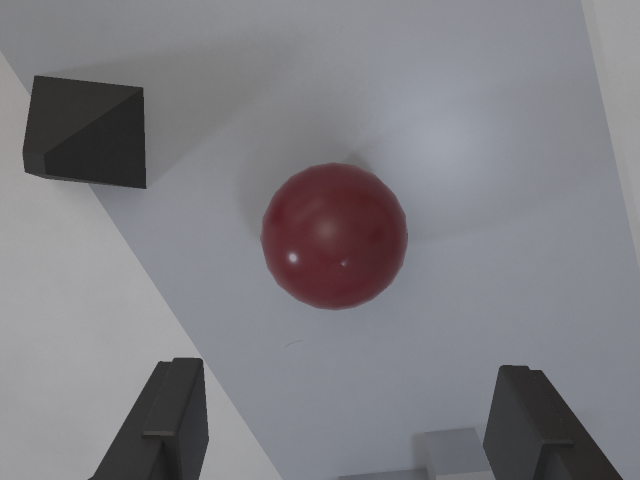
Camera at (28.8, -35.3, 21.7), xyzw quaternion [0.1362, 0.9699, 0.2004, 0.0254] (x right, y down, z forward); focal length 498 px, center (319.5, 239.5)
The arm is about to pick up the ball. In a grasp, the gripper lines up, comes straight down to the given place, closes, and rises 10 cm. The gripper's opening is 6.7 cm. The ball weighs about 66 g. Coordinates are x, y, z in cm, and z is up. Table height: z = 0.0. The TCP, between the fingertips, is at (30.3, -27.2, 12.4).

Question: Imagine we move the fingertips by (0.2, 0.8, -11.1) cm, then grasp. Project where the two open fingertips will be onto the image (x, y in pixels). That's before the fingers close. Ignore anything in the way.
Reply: (259, 244) and (409, 248)

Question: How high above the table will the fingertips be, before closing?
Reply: 1.4 cm

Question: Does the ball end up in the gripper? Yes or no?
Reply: Yes

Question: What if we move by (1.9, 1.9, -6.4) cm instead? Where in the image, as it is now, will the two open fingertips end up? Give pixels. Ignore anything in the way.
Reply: (212, 333) and (392, 337)

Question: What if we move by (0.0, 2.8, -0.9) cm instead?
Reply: (250, 454) and (493, 459)
